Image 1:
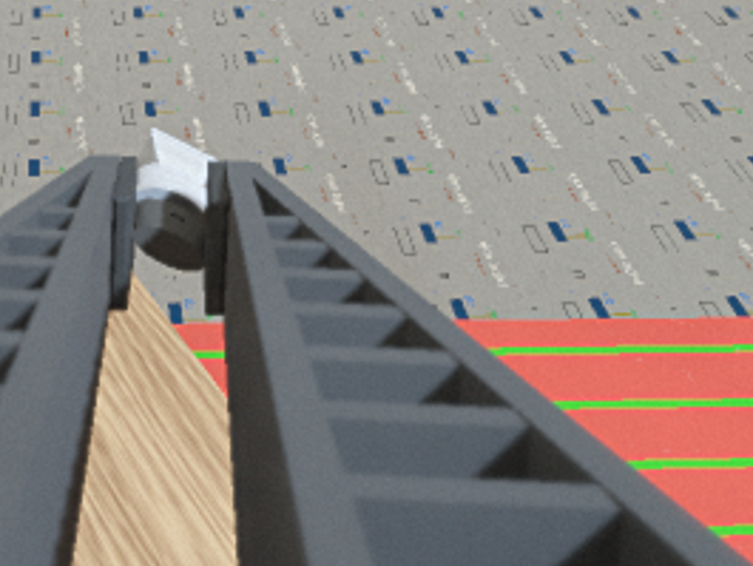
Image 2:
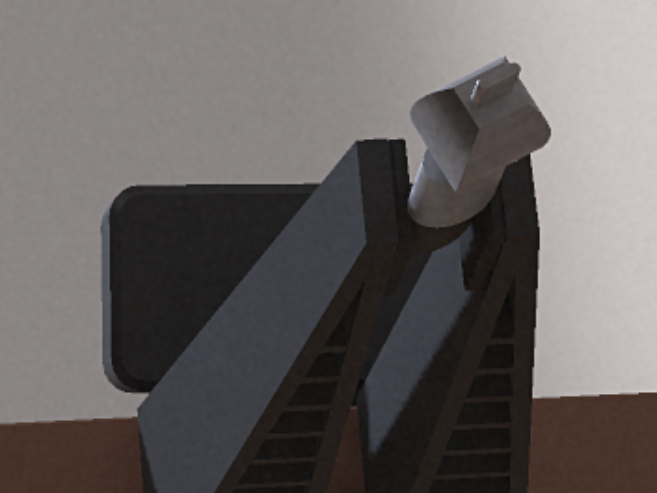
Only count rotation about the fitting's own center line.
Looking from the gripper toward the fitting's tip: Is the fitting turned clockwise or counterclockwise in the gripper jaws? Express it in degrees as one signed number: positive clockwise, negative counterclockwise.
+24.8
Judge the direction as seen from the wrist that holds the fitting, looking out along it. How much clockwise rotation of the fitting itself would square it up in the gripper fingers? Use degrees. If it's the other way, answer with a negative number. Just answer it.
-24.8
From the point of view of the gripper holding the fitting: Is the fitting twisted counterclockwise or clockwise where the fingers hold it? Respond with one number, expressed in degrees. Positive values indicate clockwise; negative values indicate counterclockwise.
+24.8
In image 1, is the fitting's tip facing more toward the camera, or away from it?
Away
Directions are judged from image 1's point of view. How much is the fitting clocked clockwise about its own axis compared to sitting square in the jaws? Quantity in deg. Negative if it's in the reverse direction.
+24.8
